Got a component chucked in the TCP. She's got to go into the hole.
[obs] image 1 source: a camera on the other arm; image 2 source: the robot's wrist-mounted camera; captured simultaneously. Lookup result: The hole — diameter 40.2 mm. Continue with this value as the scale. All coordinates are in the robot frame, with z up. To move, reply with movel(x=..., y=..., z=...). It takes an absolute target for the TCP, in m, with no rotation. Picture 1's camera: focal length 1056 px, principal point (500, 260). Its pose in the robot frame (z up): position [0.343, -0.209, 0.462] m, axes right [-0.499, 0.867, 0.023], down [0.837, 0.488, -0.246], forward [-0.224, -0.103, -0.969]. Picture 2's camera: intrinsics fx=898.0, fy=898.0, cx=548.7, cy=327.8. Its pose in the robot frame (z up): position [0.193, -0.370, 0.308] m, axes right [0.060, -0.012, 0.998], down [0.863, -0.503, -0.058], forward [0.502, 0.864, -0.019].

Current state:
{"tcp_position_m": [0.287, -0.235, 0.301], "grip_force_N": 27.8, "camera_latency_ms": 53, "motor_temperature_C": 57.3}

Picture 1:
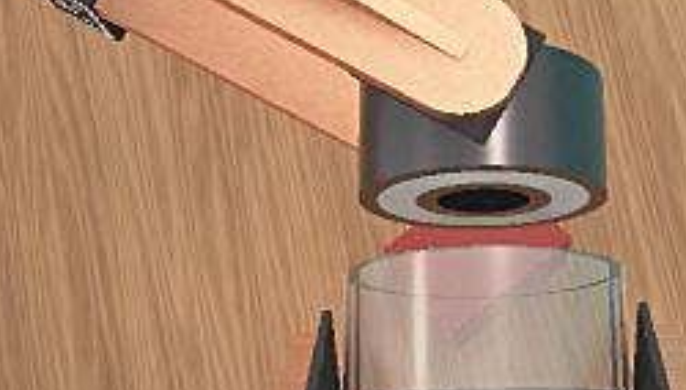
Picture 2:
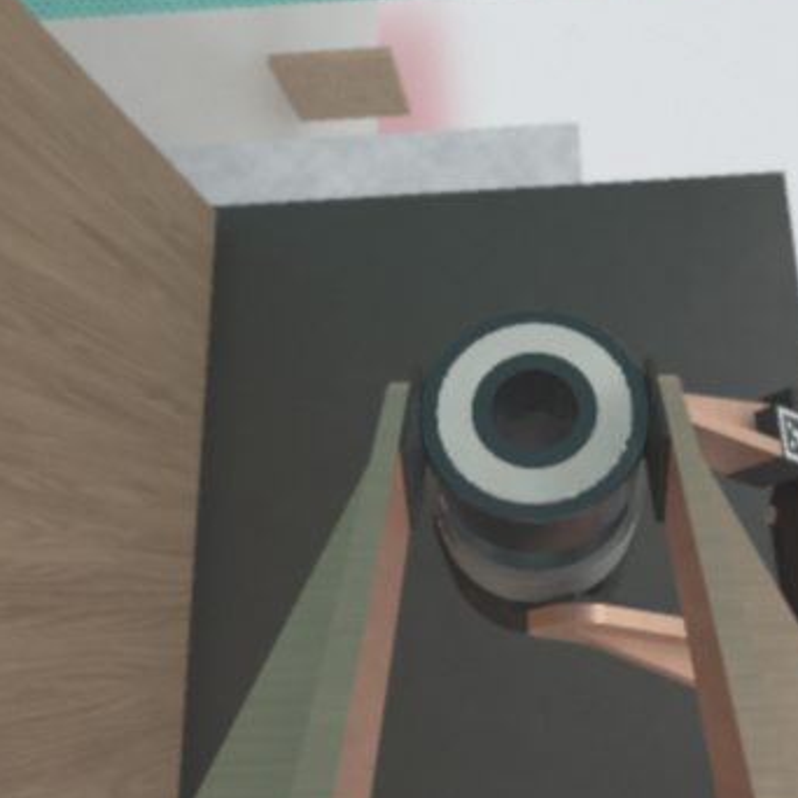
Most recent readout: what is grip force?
27.8 N
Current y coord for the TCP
-0.235
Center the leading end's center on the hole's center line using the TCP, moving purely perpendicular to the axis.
movel(x=0.287, y=-0.235, z=0.301)
